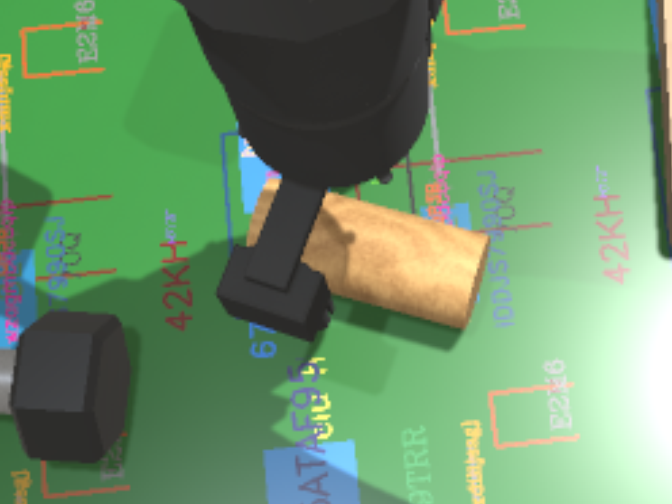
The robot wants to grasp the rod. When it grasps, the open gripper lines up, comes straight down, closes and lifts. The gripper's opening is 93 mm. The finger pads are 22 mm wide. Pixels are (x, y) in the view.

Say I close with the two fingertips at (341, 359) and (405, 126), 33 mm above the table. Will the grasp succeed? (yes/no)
no
